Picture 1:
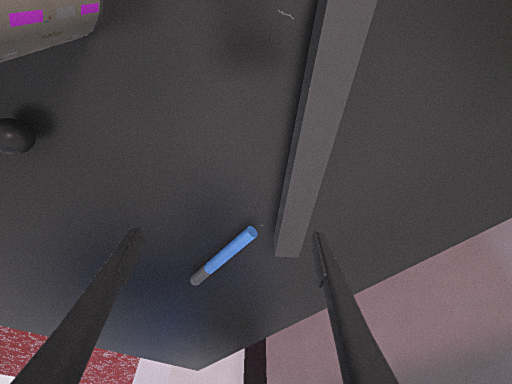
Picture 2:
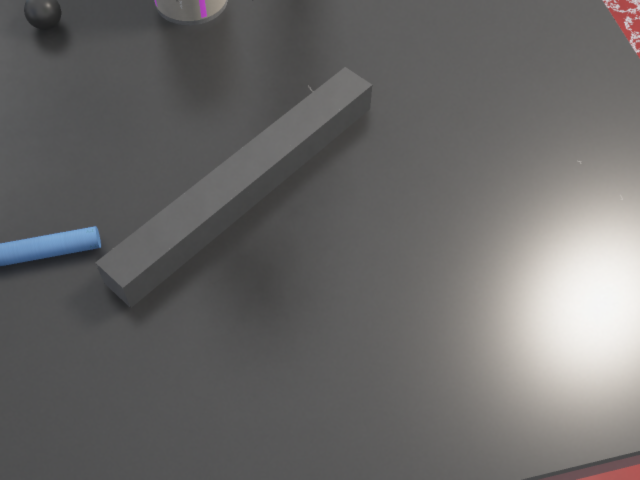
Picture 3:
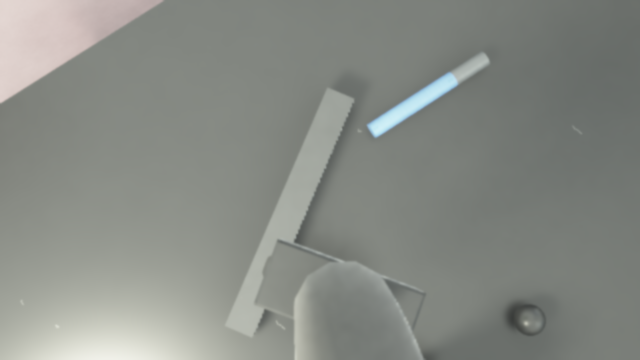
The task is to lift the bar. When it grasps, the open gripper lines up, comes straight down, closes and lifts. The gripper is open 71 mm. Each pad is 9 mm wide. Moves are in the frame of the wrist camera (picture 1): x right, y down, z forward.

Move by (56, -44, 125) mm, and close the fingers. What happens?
It's held firmly, and lifts cleanly.

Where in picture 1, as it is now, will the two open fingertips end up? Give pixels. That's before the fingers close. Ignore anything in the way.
(265, 163) and (342, 165)
